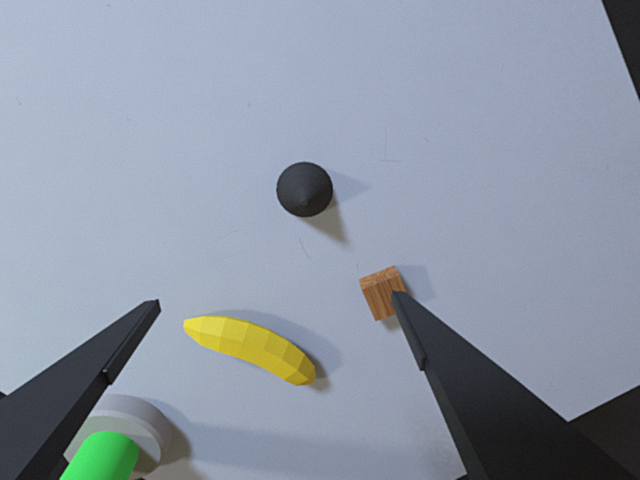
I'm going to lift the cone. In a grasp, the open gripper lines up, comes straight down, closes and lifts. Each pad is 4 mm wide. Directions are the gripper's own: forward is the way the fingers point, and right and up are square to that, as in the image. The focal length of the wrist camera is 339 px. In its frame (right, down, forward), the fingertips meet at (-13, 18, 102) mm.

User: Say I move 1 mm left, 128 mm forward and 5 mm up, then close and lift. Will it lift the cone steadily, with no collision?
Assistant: No

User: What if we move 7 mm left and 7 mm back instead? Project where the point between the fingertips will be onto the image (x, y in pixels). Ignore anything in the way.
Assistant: (249, 315)

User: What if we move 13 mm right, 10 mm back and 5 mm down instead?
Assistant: (320, 333)
